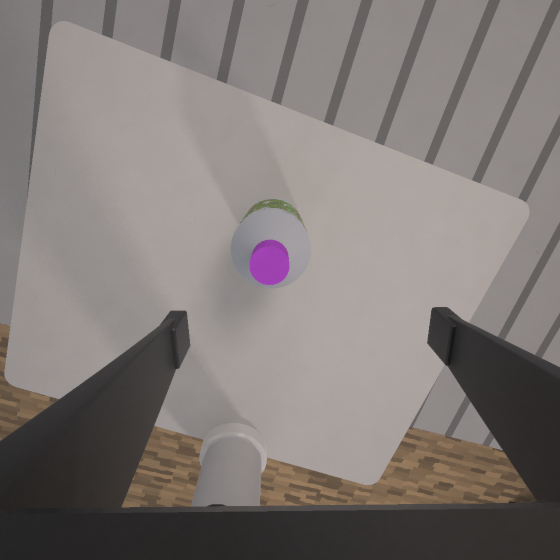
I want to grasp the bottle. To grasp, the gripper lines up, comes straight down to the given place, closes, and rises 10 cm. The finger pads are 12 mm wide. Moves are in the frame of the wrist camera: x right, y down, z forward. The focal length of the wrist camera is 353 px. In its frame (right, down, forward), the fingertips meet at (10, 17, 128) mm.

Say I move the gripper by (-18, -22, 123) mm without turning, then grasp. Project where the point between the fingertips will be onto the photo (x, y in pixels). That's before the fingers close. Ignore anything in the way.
(270, 273)

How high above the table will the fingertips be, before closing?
152 mm

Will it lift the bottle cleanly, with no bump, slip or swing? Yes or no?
Yes

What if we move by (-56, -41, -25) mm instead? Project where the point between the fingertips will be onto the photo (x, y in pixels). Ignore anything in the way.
(126, 198)

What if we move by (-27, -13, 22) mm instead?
(240, 290)

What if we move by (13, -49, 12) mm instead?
(337, 200)

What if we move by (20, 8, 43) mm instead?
(342, 332)

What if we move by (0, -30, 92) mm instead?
(296, 259)

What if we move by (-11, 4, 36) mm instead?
(278, 324)

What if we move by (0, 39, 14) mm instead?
(305, 418)

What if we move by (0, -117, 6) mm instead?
(307, 17)
